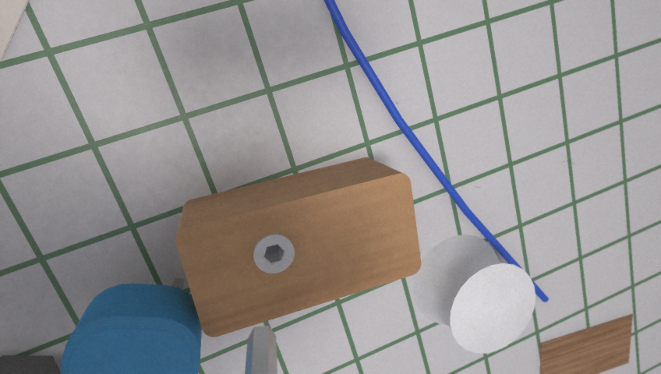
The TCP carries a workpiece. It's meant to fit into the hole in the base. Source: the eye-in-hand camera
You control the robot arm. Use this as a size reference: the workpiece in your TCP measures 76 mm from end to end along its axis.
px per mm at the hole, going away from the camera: 2.7
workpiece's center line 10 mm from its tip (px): (261, 361)
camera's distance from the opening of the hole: 14.5 cm
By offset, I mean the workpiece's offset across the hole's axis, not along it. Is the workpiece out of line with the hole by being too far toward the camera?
No
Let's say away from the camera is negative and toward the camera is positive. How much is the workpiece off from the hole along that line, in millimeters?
-1.7 mm
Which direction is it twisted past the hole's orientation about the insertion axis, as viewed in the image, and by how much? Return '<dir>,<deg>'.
clockwise,10
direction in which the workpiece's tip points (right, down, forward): [-0.15, -0.22, 0.96]
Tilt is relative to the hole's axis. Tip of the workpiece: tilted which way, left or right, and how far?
7° to the right
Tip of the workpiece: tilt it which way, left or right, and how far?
7° to the left
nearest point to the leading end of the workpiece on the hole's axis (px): (297, 317)
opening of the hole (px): (274, 254)
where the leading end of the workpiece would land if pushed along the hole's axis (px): (248, 267)
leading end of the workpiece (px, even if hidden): (261, 336)
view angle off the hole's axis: 24°
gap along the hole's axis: 41.7 mm
